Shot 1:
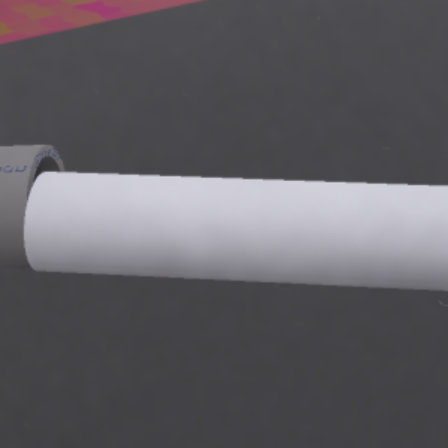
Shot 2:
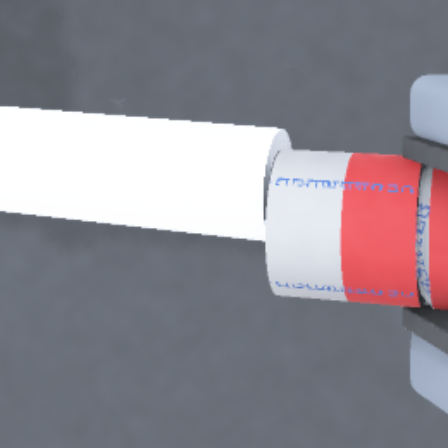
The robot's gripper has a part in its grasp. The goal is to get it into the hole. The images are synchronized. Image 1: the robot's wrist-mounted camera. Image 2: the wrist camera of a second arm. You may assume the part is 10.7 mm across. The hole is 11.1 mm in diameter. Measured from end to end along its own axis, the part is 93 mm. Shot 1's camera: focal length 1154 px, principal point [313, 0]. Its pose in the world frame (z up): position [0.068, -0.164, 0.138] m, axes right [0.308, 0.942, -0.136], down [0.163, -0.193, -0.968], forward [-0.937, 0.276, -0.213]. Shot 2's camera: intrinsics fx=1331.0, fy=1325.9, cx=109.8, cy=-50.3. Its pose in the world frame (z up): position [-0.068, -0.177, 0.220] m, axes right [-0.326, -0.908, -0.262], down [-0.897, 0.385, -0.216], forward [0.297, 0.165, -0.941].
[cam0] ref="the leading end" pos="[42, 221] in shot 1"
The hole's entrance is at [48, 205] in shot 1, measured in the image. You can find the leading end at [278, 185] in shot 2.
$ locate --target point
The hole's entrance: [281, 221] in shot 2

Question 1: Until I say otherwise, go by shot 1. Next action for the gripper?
Swing the part's rear end 4° toward the top of the picture, pivoting on its leading end. Move the part 1.7 mm toward the top of the picture and 3.0 mm to the far side. Then slide it straight in.
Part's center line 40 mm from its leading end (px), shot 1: [407, 236]
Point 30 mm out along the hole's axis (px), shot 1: [312, 197]
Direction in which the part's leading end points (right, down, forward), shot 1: [-0.99, -0.01, 0.14]
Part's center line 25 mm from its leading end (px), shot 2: [42, 162]
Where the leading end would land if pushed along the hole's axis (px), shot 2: [283, 185]
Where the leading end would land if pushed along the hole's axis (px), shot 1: [38, 221]
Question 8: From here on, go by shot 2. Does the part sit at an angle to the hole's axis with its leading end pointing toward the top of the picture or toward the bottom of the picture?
Down
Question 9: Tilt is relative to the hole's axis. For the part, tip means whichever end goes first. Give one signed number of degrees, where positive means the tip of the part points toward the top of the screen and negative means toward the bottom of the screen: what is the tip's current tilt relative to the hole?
-2
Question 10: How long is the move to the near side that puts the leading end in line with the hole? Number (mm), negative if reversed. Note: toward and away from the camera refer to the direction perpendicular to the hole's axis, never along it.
+0.5
